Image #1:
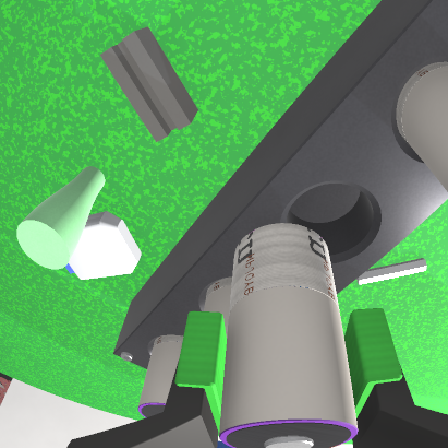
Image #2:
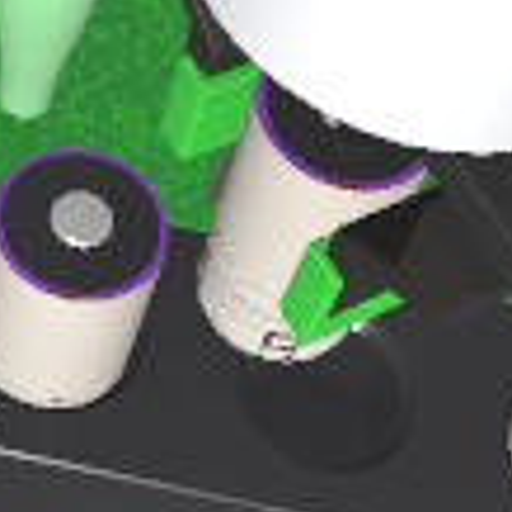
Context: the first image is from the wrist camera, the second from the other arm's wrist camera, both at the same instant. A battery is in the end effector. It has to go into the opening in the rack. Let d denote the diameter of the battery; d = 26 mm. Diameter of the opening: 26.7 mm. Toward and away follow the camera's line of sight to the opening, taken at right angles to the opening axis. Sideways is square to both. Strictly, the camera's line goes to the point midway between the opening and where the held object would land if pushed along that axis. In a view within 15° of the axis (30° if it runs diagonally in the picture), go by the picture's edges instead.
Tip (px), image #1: (281, 258)
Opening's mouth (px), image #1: (331, 226)
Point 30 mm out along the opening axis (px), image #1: (349, 304)
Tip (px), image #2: (277, 288)
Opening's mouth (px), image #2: (328, 386)
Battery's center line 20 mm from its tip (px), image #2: (303, 222)
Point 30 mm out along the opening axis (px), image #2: (382, 291)
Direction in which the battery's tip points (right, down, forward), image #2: [0.01, 0.43, 0.90]
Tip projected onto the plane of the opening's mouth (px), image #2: (262, 318)
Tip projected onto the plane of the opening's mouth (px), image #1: (280, 236)

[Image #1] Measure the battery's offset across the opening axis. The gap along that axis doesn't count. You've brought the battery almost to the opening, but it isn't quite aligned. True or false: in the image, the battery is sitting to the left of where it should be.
True

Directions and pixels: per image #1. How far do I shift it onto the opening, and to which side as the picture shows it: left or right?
15.4 mm to the right

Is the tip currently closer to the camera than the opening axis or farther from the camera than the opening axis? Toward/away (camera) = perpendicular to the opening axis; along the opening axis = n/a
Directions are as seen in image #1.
Farther

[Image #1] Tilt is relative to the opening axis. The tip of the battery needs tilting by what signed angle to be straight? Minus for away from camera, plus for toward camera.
-3°

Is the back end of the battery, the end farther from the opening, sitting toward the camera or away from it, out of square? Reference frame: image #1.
Away from it

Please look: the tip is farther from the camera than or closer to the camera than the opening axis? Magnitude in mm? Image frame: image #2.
5.2 mm farther

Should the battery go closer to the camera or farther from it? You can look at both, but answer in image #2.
Closer

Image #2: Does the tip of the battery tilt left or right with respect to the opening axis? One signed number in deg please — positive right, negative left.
1
